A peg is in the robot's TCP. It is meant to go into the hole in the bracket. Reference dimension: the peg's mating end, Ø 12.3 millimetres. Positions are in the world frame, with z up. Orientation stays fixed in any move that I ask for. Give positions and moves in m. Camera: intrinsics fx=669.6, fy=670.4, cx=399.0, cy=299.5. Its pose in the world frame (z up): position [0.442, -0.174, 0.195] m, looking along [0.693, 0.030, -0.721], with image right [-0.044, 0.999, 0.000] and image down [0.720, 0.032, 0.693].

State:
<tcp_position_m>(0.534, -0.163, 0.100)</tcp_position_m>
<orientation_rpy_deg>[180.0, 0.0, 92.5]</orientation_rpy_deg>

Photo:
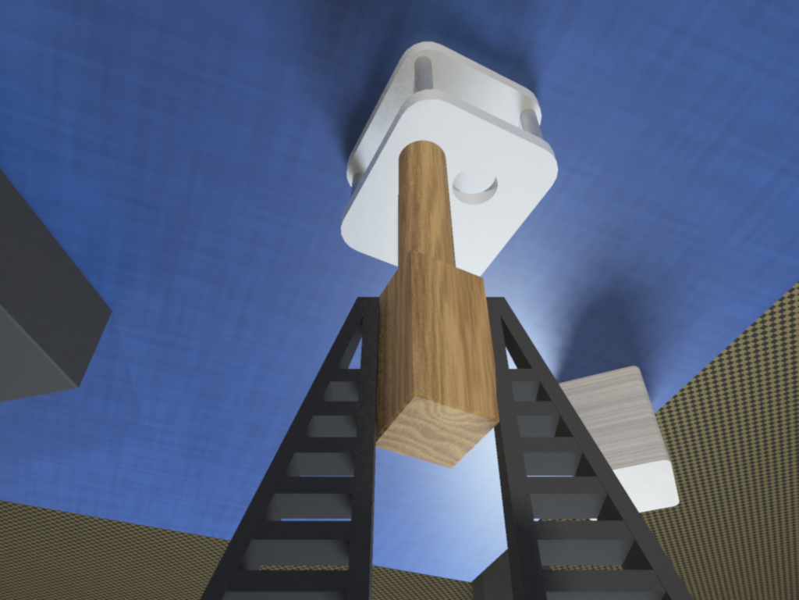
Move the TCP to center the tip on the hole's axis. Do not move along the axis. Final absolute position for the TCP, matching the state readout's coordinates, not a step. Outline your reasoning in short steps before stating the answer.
Now at (0.534, -0.163, 0.100)
Move by (0.014, 0.016, 0.000)
x: 0.534 + 0.014 = 0.548
y: -0.163 + 0.016 = -0.147
z: 0.100 + 0.000 = 0.100
Answer: (0.548, -0.147, 0.100)

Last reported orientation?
[180.0, 0.0, 92.5]

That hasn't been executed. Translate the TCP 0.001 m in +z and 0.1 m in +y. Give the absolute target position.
(0.534, -0.063, 0.101)
